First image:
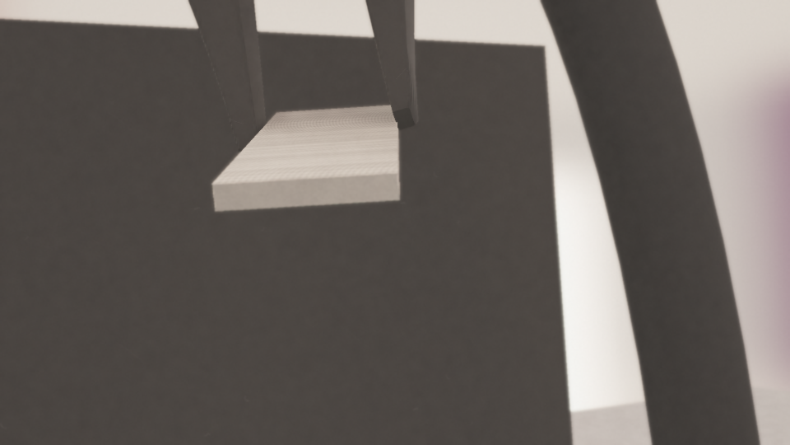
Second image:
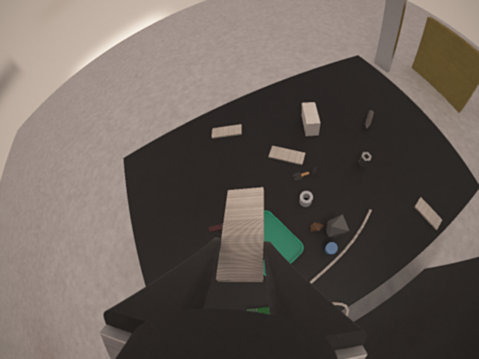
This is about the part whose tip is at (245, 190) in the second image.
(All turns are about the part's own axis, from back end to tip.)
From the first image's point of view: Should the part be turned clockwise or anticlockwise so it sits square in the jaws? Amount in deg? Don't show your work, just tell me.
13° anticlockwise

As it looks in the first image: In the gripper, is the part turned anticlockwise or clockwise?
Clockwise
